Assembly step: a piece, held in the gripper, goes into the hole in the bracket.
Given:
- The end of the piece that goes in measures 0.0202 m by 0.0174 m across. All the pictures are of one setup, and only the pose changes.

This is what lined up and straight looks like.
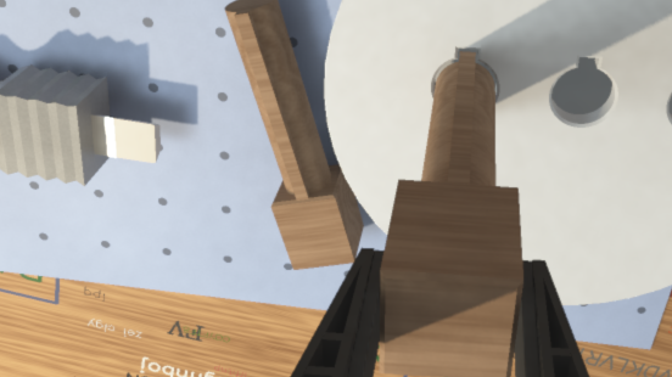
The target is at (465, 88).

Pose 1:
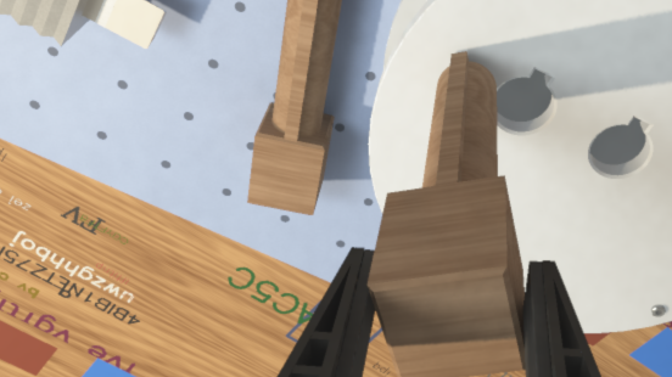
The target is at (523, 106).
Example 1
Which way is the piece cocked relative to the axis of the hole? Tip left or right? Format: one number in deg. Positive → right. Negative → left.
1.2
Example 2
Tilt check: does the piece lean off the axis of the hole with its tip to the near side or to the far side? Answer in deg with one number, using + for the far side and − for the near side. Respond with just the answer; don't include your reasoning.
2.5

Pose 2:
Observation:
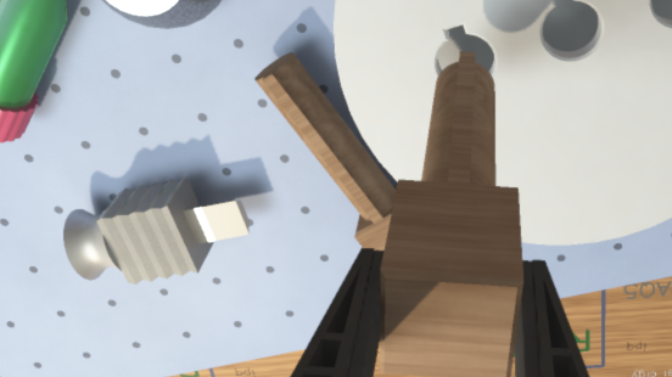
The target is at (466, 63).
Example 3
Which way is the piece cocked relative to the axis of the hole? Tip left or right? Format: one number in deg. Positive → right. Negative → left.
2.0
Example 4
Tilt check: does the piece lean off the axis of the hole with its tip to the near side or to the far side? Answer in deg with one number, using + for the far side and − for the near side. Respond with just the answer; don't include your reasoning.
-3.0

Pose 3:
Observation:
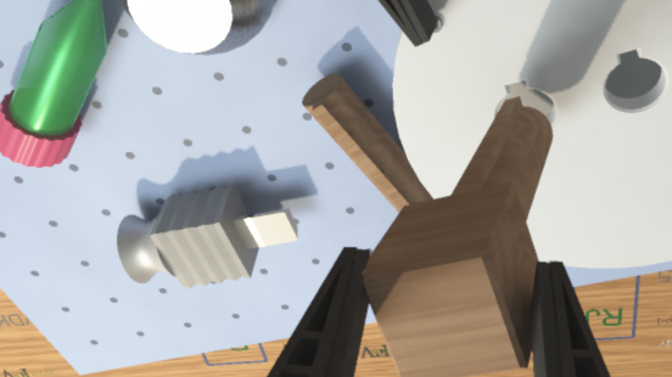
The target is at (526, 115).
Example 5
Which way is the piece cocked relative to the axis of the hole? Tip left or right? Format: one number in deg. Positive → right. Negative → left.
10.3
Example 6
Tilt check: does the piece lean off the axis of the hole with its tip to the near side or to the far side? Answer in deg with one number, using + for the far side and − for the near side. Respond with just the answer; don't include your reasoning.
18.0
